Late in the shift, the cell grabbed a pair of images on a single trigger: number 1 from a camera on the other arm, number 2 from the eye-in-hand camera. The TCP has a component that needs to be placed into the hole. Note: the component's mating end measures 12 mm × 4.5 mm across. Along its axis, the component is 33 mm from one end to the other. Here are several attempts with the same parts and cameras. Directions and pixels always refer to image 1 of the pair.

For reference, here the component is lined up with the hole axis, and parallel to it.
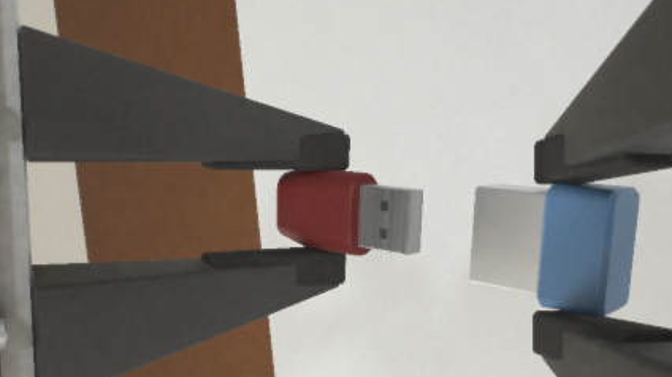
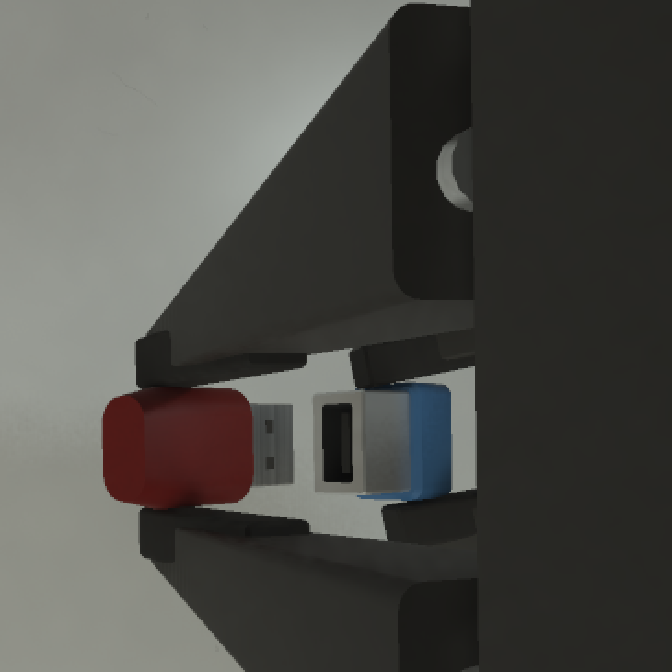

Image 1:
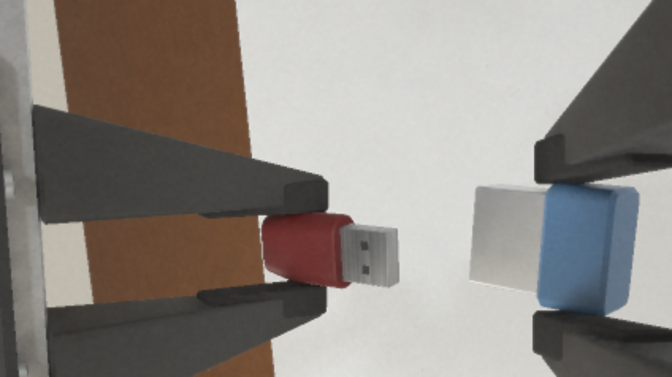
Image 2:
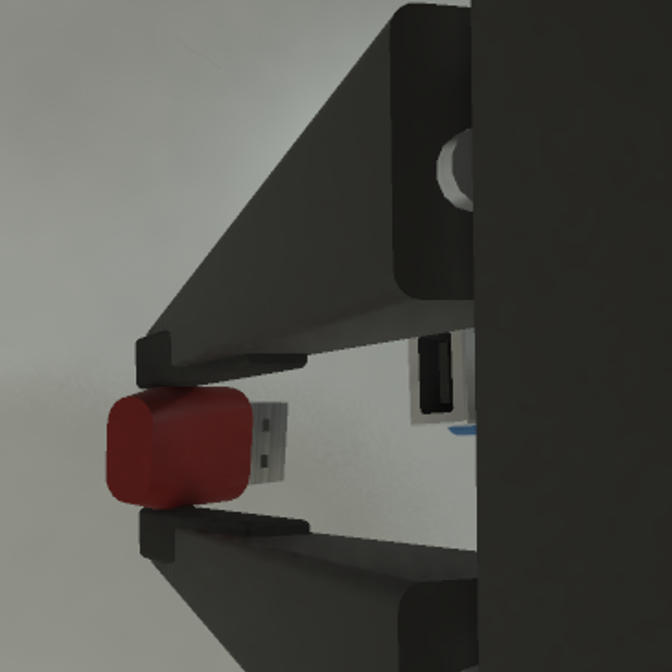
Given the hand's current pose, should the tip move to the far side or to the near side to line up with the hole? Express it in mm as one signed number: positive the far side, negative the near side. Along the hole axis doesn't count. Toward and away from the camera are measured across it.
-11.8

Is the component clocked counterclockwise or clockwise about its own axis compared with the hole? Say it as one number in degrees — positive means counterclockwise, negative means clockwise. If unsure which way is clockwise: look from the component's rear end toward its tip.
-7

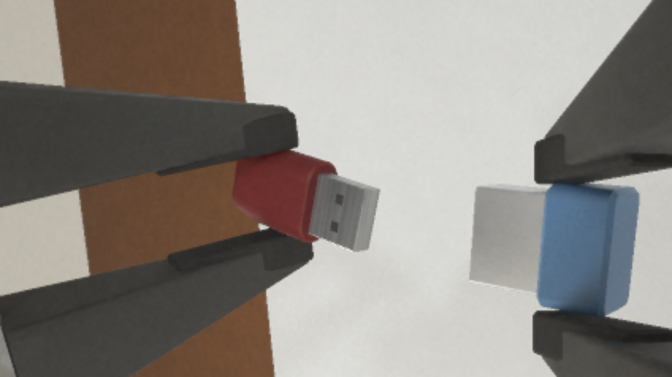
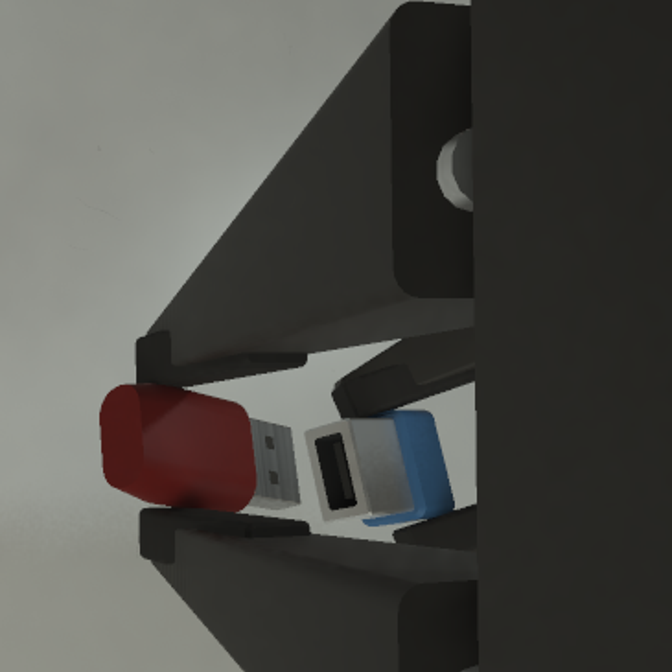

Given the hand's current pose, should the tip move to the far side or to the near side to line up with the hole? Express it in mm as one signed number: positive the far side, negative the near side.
5.6

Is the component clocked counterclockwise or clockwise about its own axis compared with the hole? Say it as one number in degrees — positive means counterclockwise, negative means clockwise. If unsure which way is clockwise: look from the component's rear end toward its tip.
1

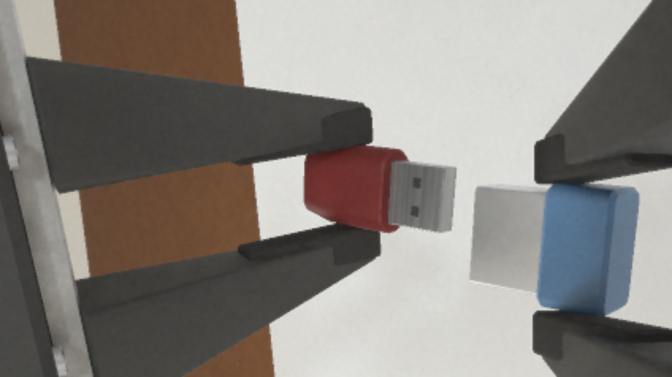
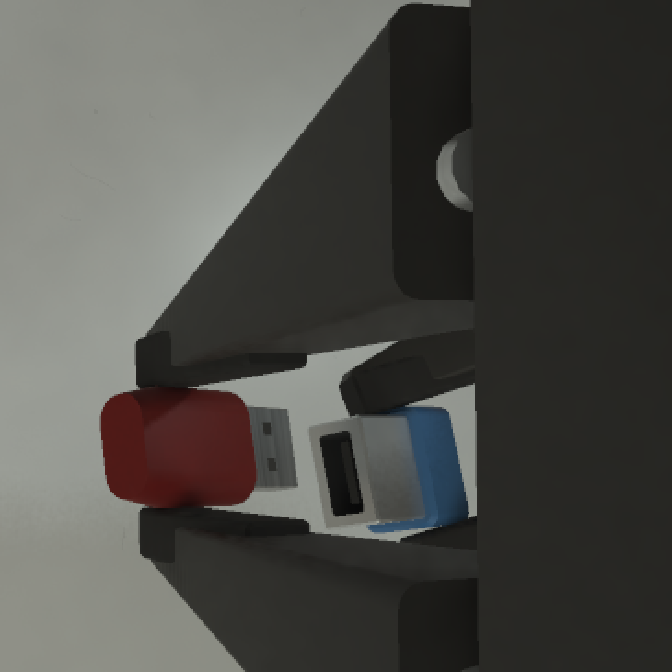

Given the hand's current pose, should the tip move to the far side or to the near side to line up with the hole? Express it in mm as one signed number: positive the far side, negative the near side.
-2.3

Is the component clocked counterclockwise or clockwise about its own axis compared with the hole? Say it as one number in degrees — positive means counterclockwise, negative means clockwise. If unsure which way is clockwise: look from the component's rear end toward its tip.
-1

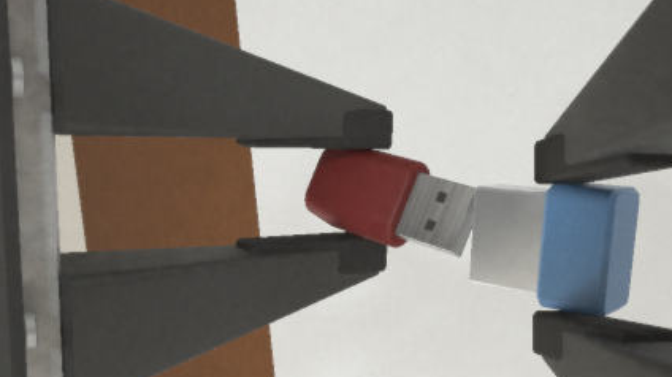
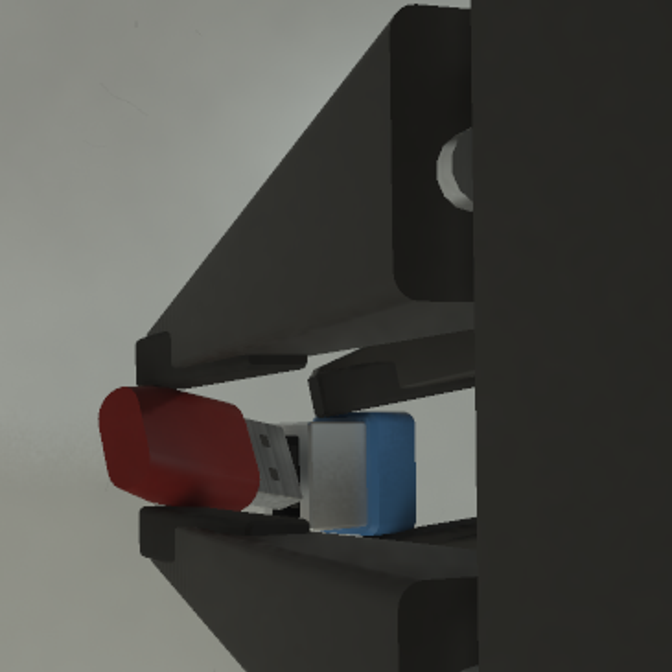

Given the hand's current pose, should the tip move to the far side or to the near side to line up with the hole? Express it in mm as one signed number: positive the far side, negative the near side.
1.5

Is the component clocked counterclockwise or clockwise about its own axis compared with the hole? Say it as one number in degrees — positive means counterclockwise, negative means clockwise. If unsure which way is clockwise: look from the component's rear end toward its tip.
23
